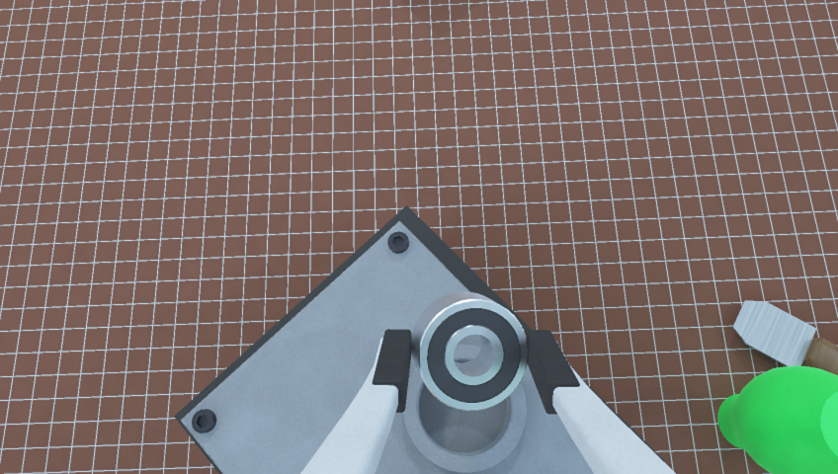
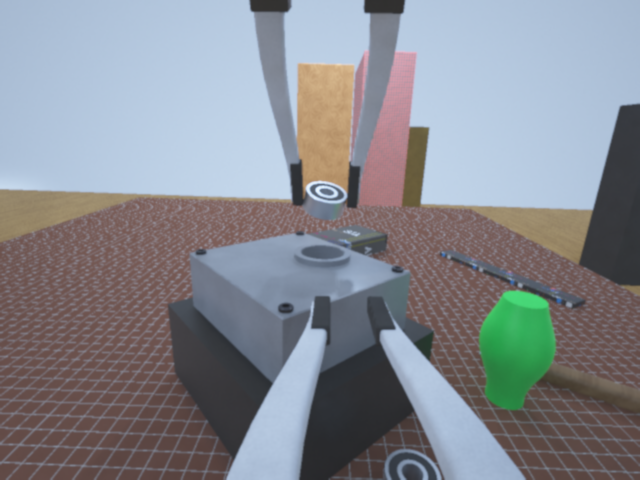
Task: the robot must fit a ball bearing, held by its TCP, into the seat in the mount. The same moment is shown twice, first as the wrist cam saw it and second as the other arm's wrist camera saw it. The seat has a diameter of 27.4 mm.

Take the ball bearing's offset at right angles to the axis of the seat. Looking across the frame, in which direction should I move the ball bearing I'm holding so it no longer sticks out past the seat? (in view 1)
To the right.

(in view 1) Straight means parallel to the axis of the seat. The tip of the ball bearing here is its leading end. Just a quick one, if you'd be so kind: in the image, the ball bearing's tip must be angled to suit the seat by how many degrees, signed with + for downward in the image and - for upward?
+19°

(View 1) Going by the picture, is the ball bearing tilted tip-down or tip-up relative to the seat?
tip-up

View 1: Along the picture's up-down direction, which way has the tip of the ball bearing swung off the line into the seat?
Upward

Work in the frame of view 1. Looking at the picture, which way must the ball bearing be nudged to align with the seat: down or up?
Down

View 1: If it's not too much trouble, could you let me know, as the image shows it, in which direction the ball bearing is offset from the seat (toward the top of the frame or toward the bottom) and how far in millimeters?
Toward the top of the frame, 15.9 mm

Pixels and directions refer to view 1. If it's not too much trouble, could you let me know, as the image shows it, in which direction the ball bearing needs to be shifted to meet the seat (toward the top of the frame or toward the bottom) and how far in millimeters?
Toward the bottom of the frame, 15.9 mm

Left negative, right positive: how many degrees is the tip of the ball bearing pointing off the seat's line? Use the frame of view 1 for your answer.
-10°

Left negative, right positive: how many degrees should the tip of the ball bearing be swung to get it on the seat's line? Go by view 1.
10°
